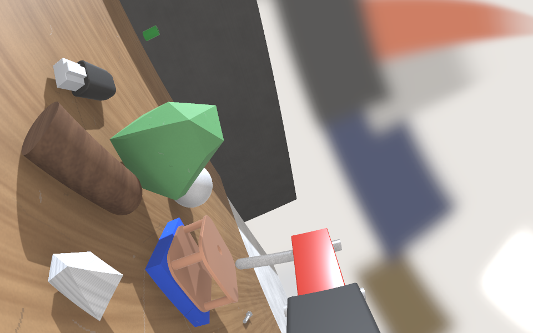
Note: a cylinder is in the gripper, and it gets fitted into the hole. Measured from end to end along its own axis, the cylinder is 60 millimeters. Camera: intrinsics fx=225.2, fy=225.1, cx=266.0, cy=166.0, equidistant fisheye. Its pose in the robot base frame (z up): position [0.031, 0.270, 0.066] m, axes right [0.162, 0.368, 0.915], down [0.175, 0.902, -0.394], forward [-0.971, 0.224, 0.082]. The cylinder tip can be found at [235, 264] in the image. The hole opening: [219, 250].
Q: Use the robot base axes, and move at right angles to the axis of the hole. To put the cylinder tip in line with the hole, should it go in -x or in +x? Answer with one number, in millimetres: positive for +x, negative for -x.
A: -11
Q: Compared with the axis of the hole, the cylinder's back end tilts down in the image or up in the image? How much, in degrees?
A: down, 13 degrees
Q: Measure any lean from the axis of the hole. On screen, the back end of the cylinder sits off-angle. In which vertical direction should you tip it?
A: Up
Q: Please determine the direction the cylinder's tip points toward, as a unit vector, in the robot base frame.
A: [-0.22, -0.13, -0.97]
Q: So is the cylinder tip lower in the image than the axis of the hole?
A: yes
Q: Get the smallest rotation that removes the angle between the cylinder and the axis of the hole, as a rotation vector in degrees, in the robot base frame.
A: [7, -13, 0]
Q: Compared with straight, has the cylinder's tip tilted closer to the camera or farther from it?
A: Farther from the camera.
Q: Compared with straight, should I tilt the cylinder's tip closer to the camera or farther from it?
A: Closer to the camera.
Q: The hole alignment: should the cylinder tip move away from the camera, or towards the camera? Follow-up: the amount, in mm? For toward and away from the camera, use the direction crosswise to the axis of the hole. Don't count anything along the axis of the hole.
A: Can't tell exactly from this view: probably between 2 mm away and 13 mm away. I'd look again from closer, or from another side.
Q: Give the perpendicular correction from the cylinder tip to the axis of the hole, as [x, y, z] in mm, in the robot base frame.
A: [-11.3, -6.8, 0.0]
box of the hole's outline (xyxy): [217, 245, 222, 255]
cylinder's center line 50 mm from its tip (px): [322, 249]
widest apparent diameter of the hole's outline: 11 px
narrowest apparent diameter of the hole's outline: 3 px
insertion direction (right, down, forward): [-0.92, 0.39, -0.08]
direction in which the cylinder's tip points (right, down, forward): [-0.97, 0.23, 0.11]
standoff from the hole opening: 7 mm
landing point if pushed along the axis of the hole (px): [224, 268]
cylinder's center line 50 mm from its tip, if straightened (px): [315, 230]
